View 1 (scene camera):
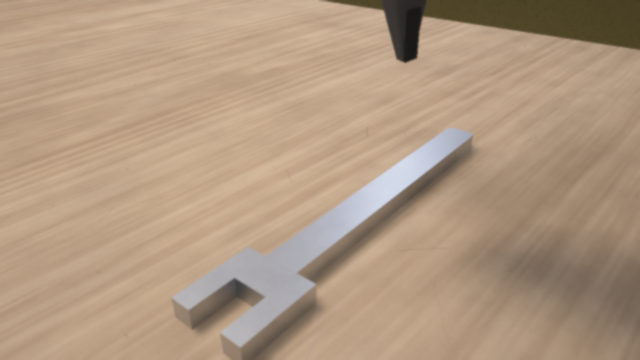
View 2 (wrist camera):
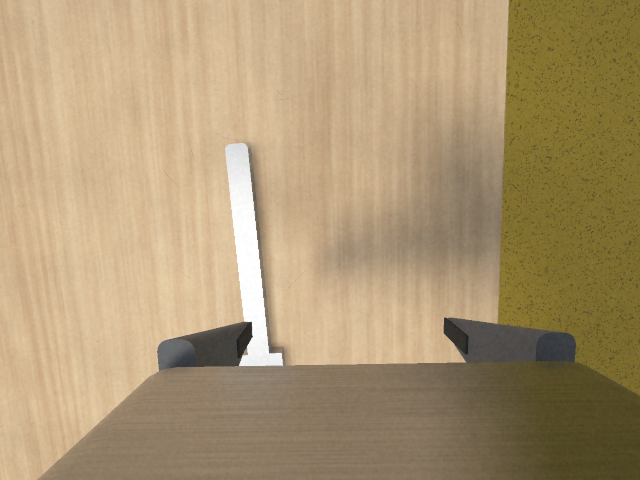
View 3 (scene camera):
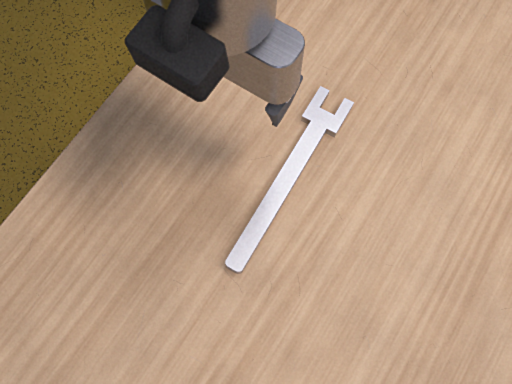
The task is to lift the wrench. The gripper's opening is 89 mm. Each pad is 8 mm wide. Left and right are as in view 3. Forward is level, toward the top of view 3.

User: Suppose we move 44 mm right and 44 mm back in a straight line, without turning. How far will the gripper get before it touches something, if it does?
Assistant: All the way
